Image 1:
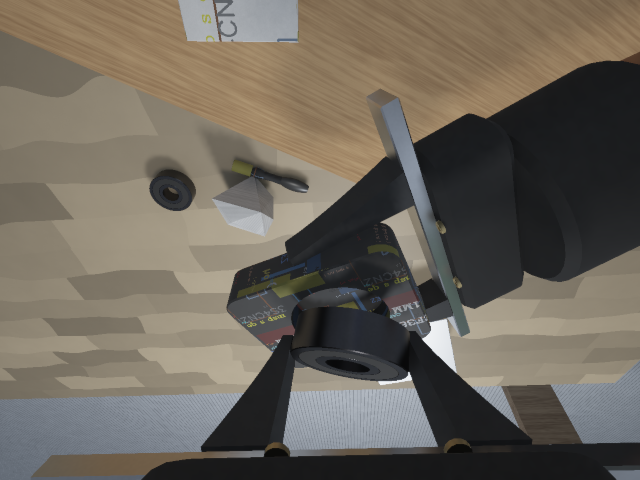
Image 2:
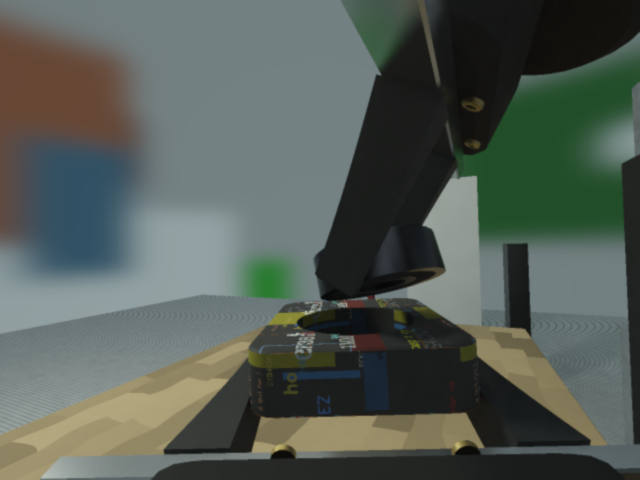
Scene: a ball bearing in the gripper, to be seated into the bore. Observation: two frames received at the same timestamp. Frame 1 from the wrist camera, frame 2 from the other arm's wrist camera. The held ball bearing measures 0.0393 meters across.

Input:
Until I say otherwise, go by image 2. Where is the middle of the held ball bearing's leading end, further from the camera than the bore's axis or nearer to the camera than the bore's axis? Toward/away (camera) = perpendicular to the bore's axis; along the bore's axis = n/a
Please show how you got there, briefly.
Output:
Image 2: leading end at (381, 286), bore at (355, 318)
Image 1: leading end at (352, 329), bore at (340, 319)
Let g be the gap along the axis, d the offset away from image 2's camera, and s the offset to the right in image 2
s ≈ 9.1 mm
In image 2 it looks 9.6 mm out along the axis: 0.98 g + 0.22 d - 0.01 s = 9.6
In image 1 it looks 3.9 mm across the axis (right is positive): -0.96 d - 0.28 s = 3.9
Solving: g = 11.4 mm, d = -6.7 mm
Answer: nearer
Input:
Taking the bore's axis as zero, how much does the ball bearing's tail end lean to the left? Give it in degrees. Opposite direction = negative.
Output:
10
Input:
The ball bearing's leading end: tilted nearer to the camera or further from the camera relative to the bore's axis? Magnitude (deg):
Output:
nearer, 16°
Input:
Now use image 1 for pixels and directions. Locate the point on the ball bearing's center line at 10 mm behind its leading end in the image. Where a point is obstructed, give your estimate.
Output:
(348, 358)
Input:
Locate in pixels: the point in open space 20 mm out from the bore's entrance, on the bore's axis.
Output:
(343, 367)
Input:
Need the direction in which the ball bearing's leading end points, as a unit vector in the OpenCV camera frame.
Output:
[0.18, -0.82, 0.54]
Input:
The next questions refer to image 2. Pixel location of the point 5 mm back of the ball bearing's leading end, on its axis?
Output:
(377, 270)
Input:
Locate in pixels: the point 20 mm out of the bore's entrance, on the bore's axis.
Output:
(352, 259)
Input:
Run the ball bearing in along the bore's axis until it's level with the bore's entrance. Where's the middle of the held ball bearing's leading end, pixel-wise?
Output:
(383, 322)
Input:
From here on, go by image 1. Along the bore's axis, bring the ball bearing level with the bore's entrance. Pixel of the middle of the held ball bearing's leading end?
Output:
(349, 302)
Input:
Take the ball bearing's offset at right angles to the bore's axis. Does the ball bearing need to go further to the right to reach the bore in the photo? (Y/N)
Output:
N
